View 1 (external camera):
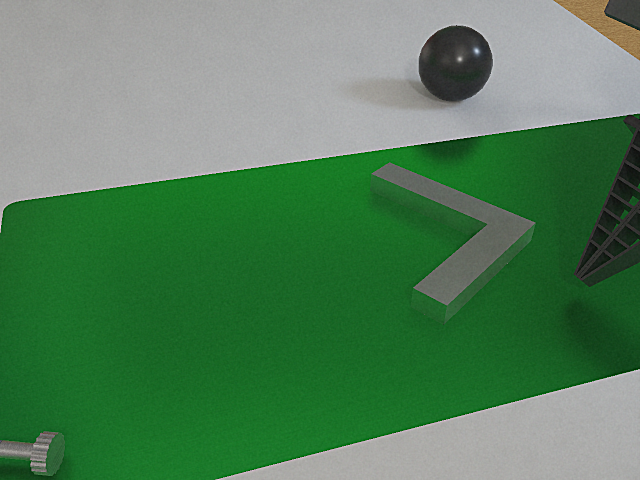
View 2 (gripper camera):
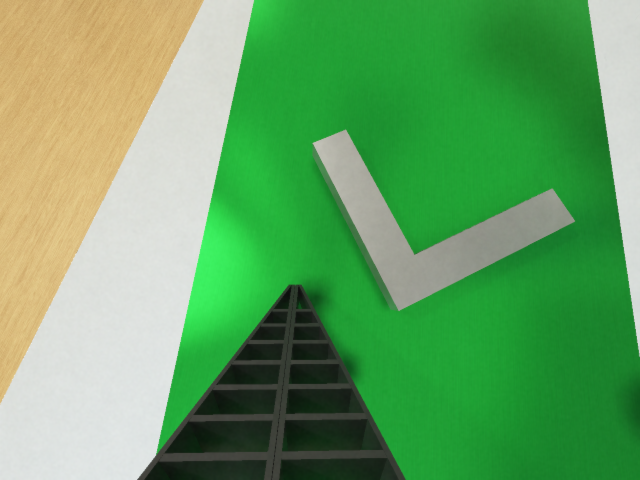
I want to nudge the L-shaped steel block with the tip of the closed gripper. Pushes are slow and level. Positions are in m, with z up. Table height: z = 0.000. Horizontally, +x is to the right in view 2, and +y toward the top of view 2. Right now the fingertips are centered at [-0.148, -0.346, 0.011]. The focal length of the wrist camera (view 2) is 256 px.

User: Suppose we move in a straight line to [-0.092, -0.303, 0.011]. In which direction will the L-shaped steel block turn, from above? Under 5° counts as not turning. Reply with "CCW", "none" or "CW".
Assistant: CW
